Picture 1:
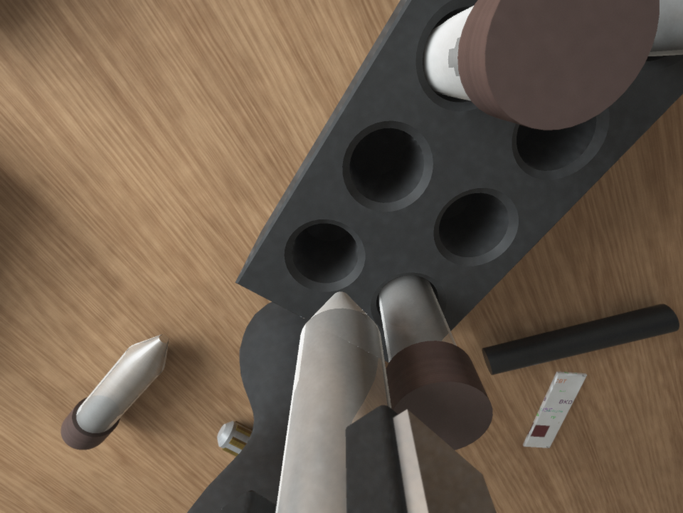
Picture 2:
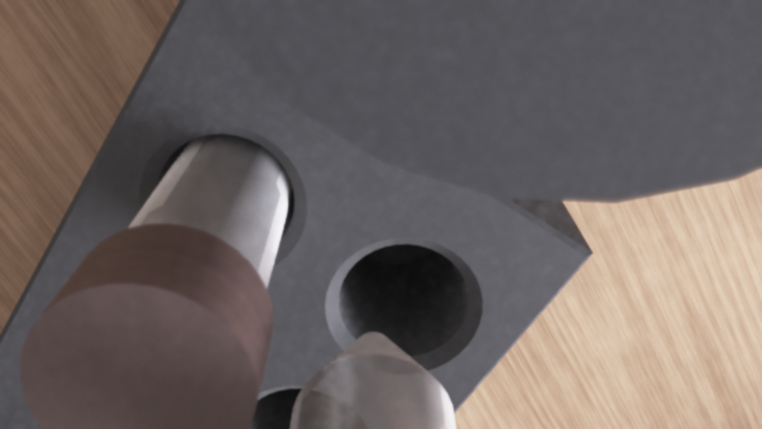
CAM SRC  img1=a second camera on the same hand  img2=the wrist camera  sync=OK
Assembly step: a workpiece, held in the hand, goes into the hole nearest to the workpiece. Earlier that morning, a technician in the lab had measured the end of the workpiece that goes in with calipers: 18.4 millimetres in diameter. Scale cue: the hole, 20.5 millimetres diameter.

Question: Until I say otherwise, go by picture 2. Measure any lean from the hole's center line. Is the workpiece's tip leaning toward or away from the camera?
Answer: It's leaning away from the camera.
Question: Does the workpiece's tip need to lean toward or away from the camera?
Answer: It needs to lean toward the camera.
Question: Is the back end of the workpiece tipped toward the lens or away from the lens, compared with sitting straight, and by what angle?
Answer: Toward the lens, 2.1°
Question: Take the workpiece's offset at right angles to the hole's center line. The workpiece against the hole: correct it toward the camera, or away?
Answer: away
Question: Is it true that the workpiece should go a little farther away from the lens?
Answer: Yes
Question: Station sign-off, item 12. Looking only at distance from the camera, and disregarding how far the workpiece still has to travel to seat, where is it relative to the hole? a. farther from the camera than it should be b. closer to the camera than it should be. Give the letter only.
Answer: b
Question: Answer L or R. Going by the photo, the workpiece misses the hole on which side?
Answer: L
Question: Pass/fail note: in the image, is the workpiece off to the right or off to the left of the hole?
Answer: Off to the left
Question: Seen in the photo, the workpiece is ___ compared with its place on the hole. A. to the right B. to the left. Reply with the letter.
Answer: B
